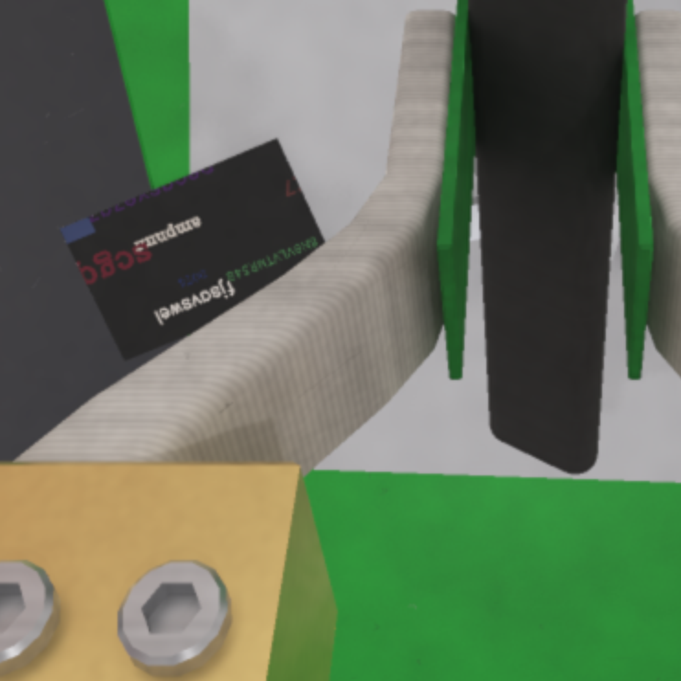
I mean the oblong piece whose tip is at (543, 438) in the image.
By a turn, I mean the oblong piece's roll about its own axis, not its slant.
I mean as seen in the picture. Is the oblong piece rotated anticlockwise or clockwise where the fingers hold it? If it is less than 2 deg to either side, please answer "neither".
Clockwise
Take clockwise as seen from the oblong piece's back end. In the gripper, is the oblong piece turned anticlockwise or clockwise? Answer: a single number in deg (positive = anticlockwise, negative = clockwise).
-28
